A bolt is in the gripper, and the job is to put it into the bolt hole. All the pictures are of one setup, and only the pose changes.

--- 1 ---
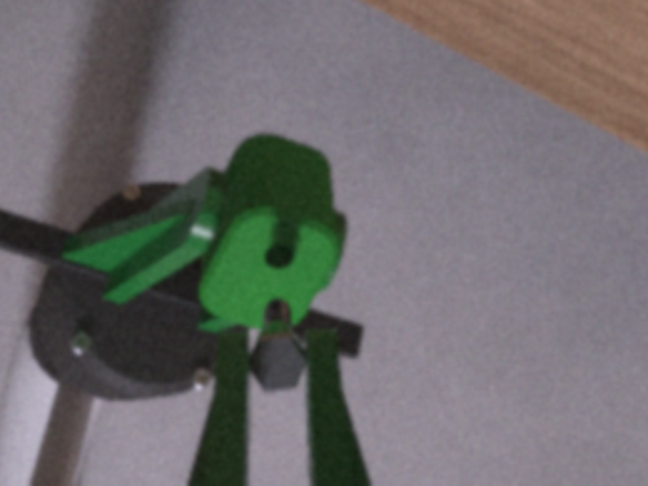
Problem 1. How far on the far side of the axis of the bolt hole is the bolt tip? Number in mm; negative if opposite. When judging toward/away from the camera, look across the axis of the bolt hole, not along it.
3.7

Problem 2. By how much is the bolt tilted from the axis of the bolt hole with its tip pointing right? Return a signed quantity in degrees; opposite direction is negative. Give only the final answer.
0.0

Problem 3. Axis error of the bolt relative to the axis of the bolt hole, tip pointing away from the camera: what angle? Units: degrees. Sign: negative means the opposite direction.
31.7
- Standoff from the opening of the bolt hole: 9.5 mm

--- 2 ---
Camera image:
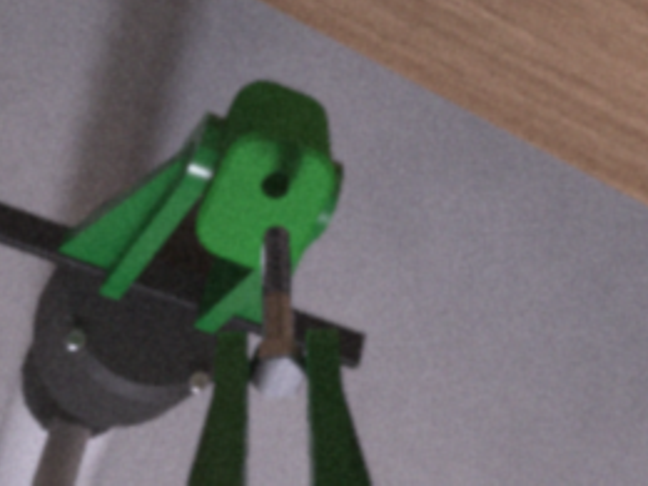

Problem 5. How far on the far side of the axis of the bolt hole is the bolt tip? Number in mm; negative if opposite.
3.2

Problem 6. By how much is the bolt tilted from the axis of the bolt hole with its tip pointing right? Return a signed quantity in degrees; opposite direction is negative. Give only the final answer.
-0.3

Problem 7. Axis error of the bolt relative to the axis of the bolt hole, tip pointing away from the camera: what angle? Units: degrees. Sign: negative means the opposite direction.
-5.2
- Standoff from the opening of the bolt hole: 11.3 mm

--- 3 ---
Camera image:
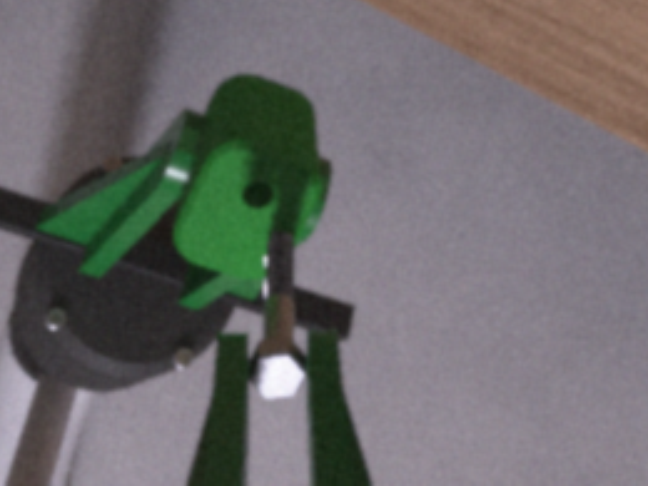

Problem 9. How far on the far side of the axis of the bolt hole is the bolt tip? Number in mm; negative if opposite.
9.4

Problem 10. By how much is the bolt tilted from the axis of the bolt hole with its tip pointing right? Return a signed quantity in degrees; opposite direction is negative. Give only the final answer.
1.4

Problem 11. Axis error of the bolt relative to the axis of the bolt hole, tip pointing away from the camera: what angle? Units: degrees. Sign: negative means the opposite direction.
2.8
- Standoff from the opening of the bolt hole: 0.6 mm

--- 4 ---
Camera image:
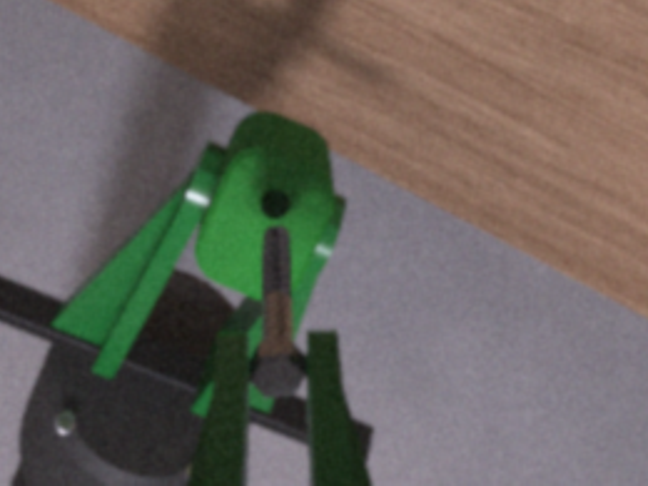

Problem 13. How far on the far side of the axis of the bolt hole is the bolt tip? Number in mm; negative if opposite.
2.9

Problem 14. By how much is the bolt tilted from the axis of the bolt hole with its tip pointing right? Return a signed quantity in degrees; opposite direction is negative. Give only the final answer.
-1.4

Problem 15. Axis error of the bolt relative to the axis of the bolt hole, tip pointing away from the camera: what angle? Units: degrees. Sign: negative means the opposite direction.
-15.0
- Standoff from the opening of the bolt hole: 7.1 mm

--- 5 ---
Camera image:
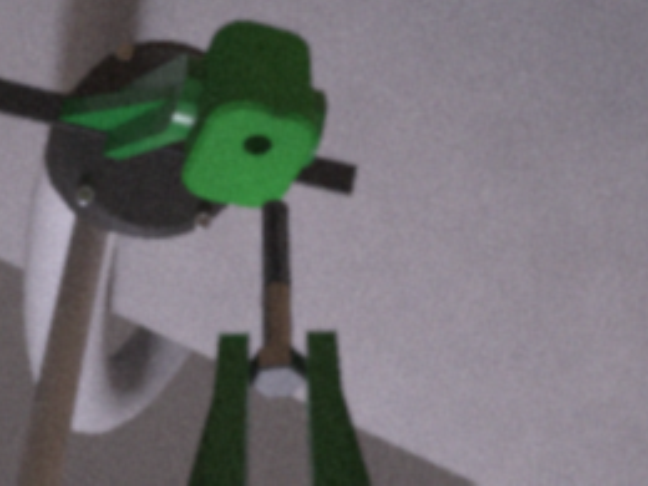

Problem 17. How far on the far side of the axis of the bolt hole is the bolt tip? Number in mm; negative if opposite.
-1.3

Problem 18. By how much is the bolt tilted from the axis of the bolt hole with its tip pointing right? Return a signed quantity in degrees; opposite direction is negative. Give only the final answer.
0.0

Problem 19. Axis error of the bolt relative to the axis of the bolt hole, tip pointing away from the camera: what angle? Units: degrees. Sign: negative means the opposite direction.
0.0
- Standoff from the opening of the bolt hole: 15.6 mm
